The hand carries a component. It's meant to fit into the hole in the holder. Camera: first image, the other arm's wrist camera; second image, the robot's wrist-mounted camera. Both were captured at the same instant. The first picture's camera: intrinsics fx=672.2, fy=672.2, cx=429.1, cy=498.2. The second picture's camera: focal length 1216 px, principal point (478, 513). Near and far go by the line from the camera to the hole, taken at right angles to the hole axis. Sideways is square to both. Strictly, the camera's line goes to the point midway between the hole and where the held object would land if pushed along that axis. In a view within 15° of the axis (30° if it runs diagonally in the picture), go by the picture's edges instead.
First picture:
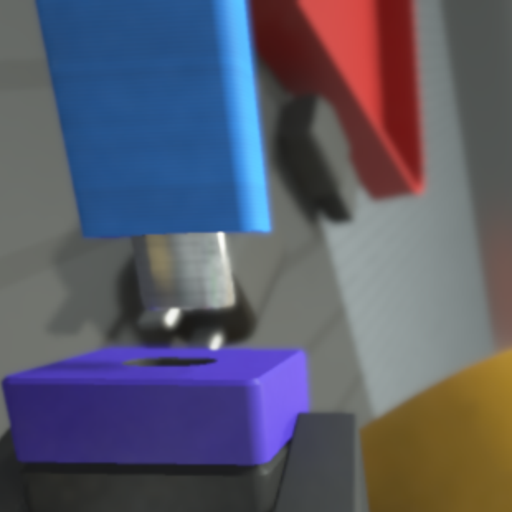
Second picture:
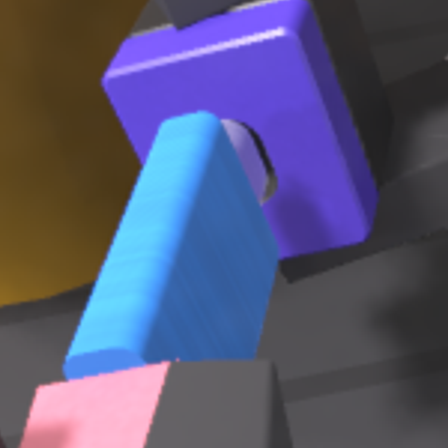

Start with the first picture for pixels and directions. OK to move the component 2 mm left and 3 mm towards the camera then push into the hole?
No. That move goes the wrong way. Swing the component's rear end 2° right, pivoting on its tip. Shift the component 2 mm left and 3 mm away from the camera. Then slide it straight in.
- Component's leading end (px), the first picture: (189, 307)
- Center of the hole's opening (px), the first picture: (170, 361)
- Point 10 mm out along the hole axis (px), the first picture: (155, 246)
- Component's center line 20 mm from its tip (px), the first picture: (148, 39)
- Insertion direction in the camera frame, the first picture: [0.00, 0.94, 0.35]
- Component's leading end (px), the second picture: (233, 158)
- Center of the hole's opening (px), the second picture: (241, 163)
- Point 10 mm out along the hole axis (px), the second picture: (219, 221)
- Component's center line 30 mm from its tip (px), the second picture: (162, 384)
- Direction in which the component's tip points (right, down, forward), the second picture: [0.03, -0.73, 0.68]
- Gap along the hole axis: 5 mm
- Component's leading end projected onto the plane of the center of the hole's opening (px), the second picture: (244, 130)
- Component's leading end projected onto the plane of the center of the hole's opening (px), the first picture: (196, 364)
